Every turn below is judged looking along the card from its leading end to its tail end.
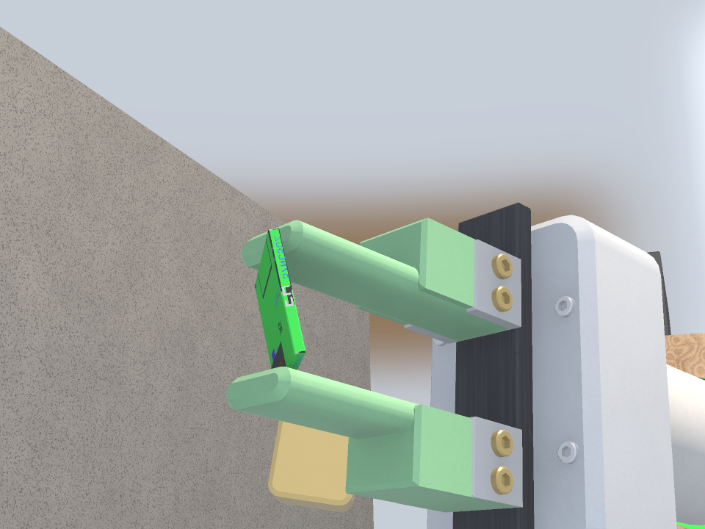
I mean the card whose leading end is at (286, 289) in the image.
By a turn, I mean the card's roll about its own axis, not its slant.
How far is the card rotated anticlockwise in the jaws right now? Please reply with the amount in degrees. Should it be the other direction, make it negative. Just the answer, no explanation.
16
